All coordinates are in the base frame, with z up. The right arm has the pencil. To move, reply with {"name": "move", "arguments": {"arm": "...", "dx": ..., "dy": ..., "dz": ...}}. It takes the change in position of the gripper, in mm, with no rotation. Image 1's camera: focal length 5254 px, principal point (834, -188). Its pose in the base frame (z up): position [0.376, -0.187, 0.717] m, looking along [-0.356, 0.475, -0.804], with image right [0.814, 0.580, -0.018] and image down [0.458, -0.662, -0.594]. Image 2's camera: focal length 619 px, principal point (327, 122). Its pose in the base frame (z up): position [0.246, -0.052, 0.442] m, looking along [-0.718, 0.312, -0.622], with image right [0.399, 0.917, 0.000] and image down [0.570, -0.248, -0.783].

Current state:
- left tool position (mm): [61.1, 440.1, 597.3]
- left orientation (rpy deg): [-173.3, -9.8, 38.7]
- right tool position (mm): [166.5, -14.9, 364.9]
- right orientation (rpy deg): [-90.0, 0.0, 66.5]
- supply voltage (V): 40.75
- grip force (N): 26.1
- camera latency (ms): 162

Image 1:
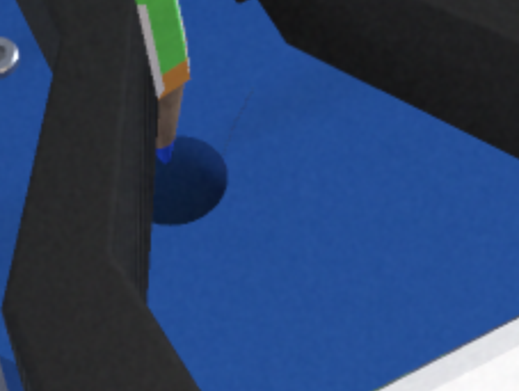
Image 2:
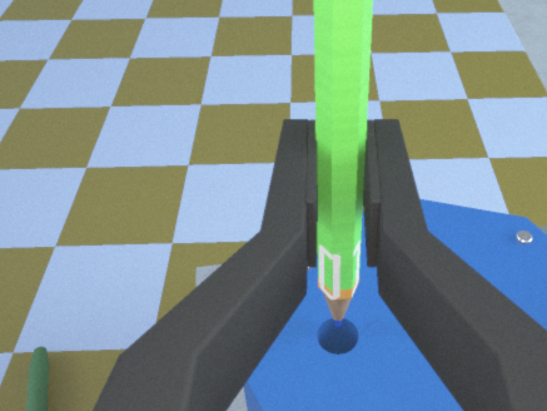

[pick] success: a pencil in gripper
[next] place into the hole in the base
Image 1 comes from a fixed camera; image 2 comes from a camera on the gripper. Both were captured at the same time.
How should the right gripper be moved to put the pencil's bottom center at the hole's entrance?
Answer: {"name": "move", "arguments": {"arm": "right", "dx": 1.3, "dy": -0.6, "dz": -1.8}}
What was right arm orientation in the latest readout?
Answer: [-90.0, 0.0, 66.5]
